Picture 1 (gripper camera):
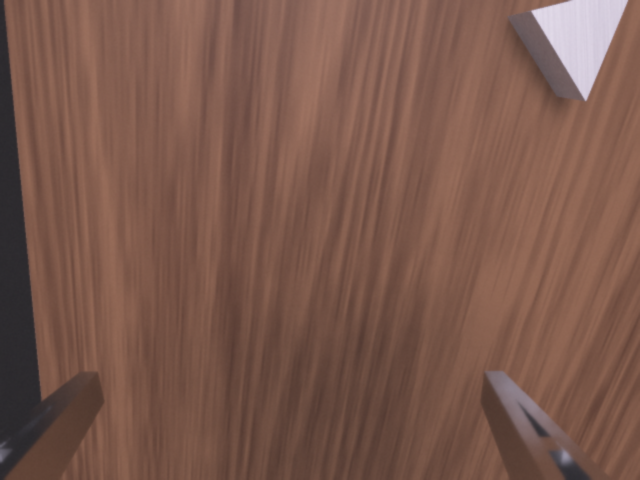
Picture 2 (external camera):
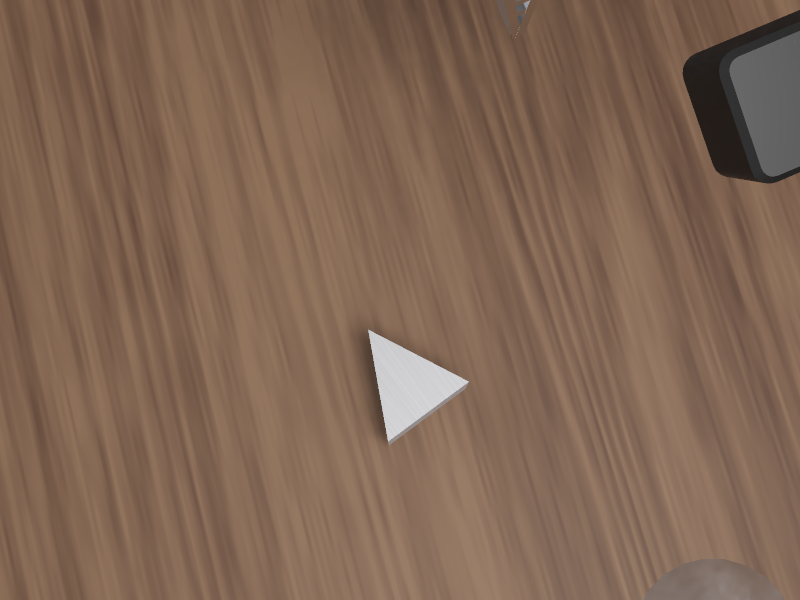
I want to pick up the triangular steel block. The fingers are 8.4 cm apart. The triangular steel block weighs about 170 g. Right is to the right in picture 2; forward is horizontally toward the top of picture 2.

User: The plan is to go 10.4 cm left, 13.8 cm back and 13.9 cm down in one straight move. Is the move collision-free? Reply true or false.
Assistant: false
